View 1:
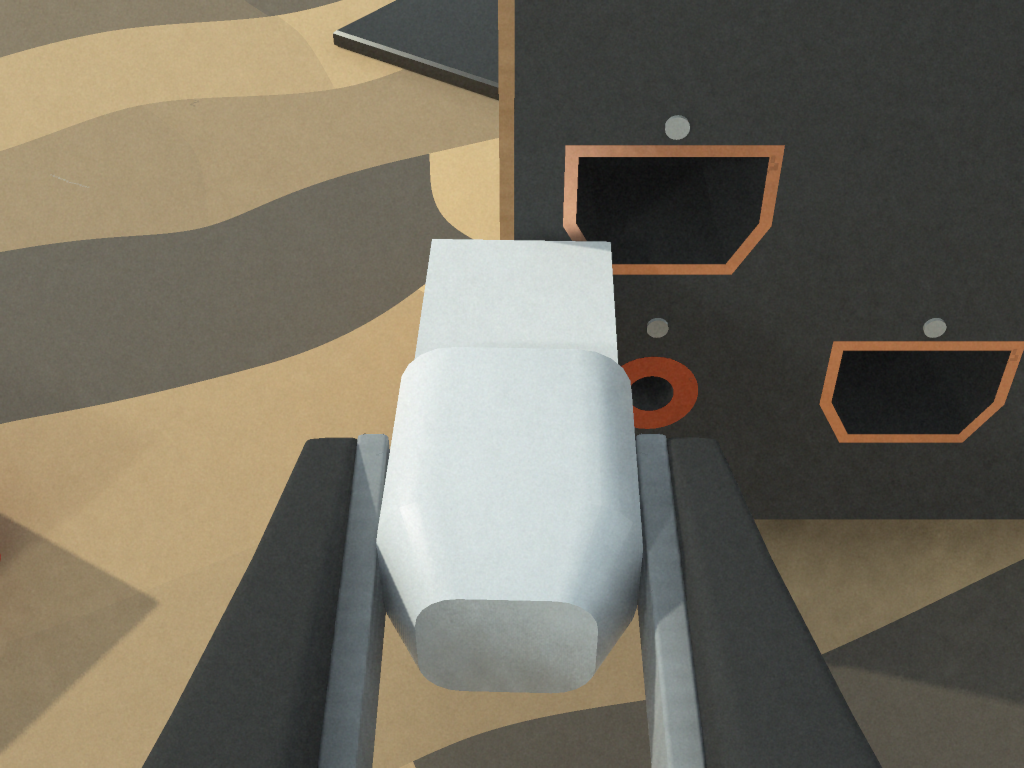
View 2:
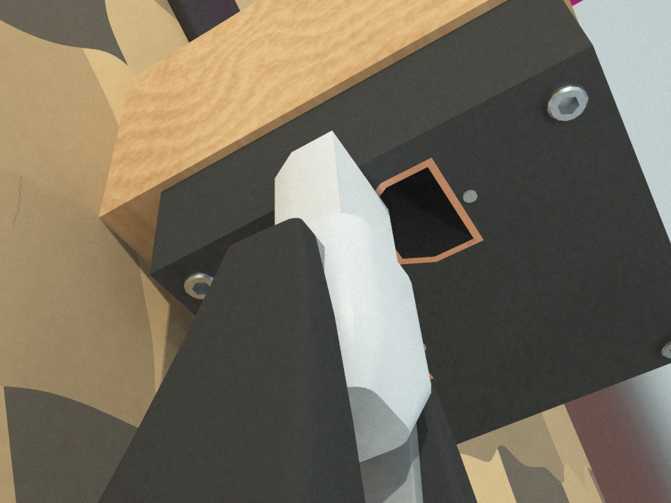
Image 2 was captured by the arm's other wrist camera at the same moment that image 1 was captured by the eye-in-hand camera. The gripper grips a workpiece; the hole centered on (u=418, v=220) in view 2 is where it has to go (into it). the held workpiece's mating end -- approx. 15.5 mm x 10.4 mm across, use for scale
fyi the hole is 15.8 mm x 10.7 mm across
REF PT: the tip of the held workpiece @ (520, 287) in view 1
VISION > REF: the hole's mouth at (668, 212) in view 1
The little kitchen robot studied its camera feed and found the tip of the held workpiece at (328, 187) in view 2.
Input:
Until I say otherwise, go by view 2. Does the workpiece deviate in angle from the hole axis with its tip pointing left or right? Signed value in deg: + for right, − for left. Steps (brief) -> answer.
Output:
Tip at (328, 187)
30 mm back along its center line: (343, 353)
If it were straight, that would be at (347, 357)
The difference has a component of 3.4 px left
At about 9.21 px/mm, that's 3.4 / 9.21 = 0.4 mm
Its rear end leans asin(0.4 / 30) = 1° that way, so its tip points right
Final answer: 1
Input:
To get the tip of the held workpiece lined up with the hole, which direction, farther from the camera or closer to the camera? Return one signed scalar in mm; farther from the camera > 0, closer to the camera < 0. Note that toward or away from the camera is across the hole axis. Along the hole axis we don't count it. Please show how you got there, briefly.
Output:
View 2: tip at (328, 187), hole at (418, 220)
View 1: tip at (520, 287), hole at (668, 212)
Let g be the gap along the axis, d the offset away from view 2's camera, and s the offset to the right in view 2
s ≈ -11.6 mm
In view 2 it looks -7.2 mm out along the axis: 0.67 g + 0.74 d + 0.06 s = -7.2
In view 1 it looks -14.1 mm across the axis (right is positive): 0.82 d + 0.57 s = -14.1
Solving: g = 0.4 mm, d = -9.1 mm
Final answer: 9.1
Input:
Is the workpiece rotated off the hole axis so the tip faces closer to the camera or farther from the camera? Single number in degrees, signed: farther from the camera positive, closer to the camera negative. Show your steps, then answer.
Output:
If it were straight, the workpiece would be seen about 38° from end-on
It's seen about 37° from end-on
Its rear end leans 38 - 37 = 1° closer to the camera, so its tip points farther from the camera
Final answer: 1
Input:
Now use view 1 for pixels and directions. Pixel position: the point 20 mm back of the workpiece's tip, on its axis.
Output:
(514, 439)
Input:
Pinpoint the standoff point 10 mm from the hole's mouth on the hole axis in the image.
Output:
(681, 279)
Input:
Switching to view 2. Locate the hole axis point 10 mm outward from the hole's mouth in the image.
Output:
(429, 268)
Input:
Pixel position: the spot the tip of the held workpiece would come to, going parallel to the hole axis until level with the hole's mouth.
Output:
(328, 186)
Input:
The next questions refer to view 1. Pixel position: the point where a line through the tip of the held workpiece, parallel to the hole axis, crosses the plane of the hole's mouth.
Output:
(520, 284)
